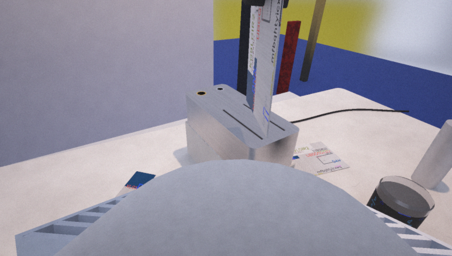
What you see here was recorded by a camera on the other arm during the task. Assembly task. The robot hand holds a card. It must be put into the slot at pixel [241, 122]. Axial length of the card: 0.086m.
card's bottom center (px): (255, 116)
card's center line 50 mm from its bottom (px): (261, 36)
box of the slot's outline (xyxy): [223, 109, 262, 138]
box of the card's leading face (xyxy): [246, 100, 266, 137]
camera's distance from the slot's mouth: 18.9 cm
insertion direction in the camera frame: [-0.03, 0.84, 0.54]
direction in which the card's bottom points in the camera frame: [0.00, 0.86, 0.51]
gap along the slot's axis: 24.0 mm
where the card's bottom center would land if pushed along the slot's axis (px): (252, 145)
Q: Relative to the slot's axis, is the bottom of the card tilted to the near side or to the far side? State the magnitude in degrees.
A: near side, 2 degrees
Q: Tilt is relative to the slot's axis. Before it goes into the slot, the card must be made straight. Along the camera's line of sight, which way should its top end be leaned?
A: Toward the camera
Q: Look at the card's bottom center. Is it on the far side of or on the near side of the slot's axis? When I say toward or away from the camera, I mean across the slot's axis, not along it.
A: near side
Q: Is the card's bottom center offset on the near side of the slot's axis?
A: yes
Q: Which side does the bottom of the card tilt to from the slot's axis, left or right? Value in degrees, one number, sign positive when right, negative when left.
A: 2
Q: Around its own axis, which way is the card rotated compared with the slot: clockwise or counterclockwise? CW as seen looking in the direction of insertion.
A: clockwise
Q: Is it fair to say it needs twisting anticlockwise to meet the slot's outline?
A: Yes
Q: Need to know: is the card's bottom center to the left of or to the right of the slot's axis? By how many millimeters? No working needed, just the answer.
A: right, 10.1 mm
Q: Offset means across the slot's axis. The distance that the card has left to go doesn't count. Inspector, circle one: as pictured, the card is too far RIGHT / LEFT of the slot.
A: Right
